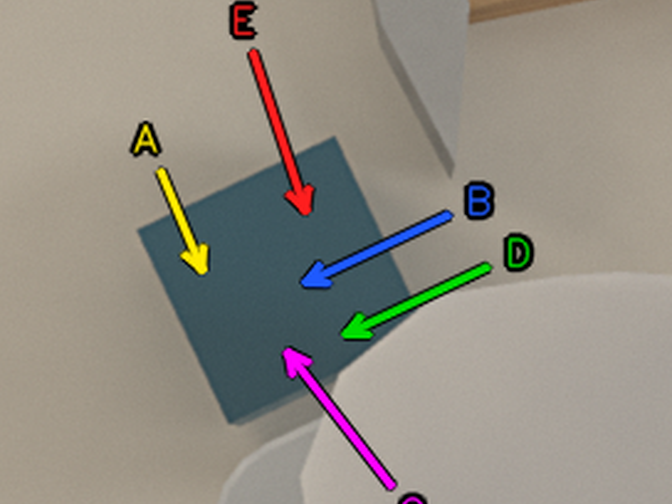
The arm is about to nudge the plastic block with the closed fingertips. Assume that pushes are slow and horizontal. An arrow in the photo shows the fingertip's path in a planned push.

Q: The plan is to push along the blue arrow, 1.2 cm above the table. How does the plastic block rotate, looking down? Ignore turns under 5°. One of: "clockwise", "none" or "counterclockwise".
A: none
